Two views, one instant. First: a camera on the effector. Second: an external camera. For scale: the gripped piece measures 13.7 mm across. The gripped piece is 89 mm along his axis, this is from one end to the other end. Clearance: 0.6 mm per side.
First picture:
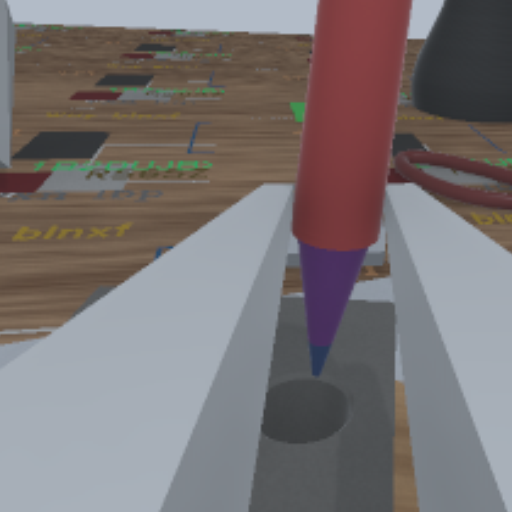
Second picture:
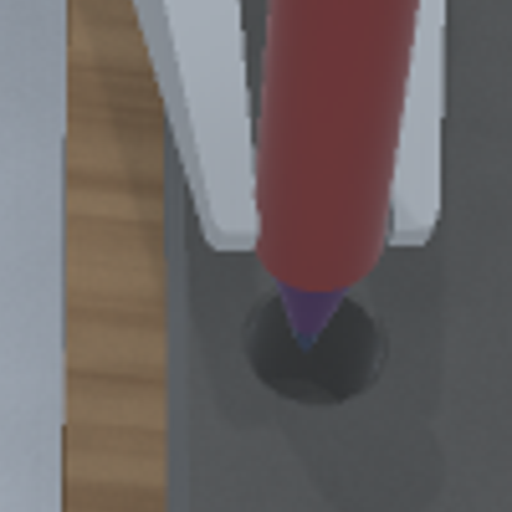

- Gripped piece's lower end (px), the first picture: (316, 373)
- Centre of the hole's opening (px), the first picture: (302, 404)
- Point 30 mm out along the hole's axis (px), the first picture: (311, 221)
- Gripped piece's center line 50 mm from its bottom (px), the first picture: (357, 65)
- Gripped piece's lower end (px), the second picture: (305, 345)
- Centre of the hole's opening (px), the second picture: (315, 341)
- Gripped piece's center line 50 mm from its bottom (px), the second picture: (333, 96)
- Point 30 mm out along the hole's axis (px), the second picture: (352, 202)
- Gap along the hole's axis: 3.7 mm
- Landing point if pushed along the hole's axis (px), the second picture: (301, 360)
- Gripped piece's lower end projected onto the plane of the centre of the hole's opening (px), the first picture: (315, 395)
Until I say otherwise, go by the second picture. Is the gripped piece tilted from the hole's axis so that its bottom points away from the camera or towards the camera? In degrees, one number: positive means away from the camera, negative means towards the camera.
1
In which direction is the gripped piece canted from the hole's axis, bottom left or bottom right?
Right
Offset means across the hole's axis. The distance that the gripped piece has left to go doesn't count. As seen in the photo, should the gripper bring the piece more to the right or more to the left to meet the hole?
It should bring it more to the right.
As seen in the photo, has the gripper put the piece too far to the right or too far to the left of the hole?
It has put it too far to the left.
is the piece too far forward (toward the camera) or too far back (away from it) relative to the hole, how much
too far forward, 2.8 mm
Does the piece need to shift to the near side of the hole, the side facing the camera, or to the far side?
far
